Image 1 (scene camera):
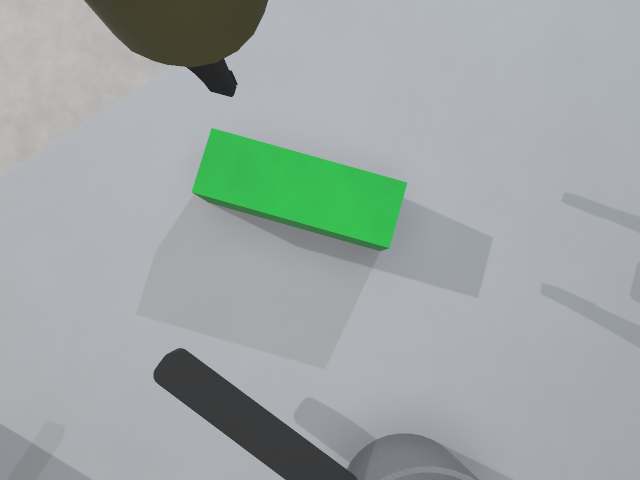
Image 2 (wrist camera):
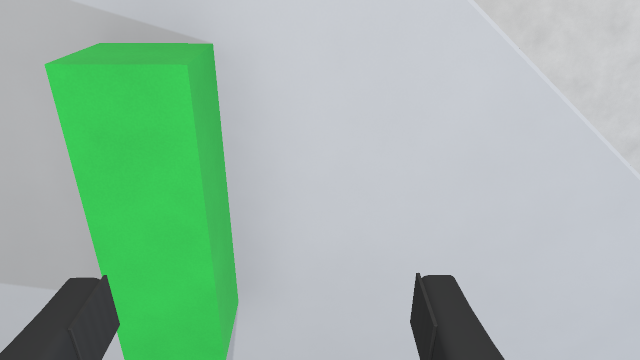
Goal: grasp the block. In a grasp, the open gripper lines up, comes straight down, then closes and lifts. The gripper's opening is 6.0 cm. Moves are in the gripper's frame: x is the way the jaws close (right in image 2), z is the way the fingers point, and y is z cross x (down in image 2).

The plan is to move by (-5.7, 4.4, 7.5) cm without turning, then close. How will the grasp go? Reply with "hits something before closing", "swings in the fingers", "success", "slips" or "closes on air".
closes on air

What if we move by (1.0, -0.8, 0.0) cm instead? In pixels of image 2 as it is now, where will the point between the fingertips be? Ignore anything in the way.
(311, 267)

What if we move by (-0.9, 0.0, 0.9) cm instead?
(226, 271)
